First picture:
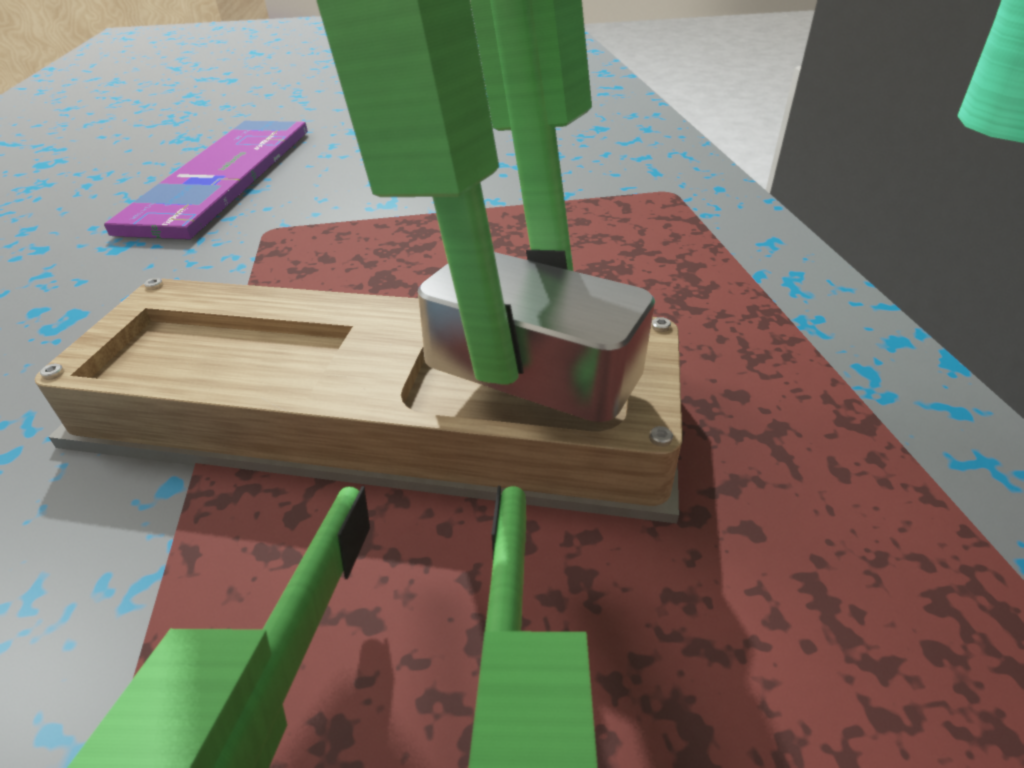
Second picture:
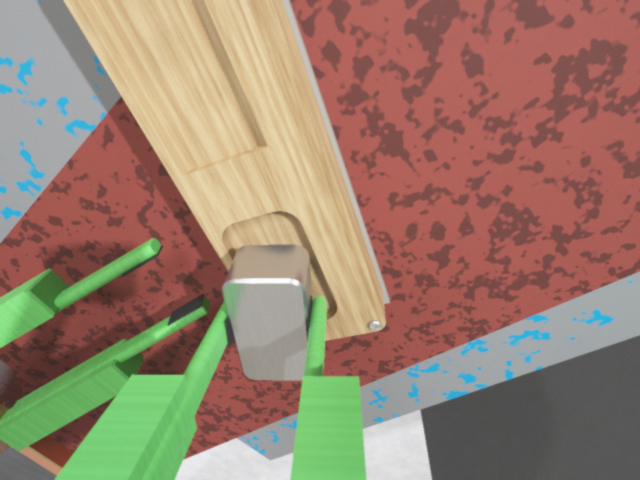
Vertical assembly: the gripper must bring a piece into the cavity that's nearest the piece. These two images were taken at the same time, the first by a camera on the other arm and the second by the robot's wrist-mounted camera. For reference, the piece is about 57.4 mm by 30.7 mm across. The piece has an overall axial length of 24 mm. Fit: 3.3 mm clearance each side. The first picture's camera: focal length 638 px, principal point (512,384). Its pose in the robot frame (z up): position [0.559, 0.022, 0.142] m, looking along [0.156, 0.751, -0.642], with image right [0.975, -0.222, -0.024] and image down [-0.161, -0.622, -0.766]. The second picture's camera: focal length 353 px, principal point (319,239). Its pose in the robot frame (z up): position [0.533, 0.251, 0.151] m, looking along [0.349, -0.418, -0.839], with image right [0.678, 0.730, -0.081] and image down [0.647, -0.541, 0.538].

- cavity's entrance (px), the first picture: (517,378)
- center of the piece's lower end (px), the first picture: (533,365)
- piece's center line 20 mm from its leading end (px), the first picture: (534,303)
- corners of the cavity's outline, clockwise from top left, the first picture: (428,332), (630,350), (625,435), (391,410)
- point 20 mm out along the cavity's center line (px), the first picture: (515,321)
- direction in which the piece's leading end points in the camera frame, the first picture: [0.00, 0.79, 0.62]
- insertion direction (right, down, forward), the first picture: [0.02, 0.77, 0.64]
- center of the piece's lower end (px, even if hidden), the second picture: (278,296)
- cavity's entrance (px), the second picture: (282,275)
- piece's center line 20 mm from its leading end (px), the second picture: (271,329)
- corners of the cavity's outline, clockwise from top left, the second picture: (214,229), (293,205), (342,316), (273,330)
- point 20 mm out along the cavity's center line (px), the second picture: (274,306)
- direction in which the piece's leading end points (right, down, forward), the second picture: [0.04, -0.55, 0.84]
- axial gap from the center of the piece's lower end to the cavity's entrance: 7.7 mm
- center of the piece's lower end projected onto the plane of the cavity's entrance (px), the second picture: (281,285)
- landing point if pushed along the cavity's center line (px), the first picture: (533,386)

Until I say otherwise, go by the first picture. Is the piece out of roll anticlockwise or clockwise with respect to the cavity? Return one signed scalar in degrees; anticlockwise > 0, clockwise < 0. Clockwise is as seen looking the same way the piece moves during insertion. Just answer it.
-17

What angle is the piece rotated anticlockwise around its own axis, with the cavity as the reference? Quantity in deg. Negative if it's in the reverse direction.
-17

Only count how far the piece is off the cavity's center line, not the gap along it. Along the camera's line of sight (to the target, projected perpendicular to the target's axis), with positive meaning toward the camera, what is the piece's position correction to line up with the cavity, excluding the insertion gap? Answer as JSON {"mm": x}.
{"mm": -3.6}

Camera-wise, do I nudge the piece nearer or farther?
farther

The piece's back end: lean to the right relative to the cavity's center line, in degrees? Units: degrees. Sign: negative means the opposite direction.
2

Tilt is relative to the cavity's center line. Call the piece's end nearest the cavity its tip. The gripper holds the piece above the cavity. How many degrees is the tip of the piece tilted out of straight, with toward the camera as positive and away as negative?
+2°
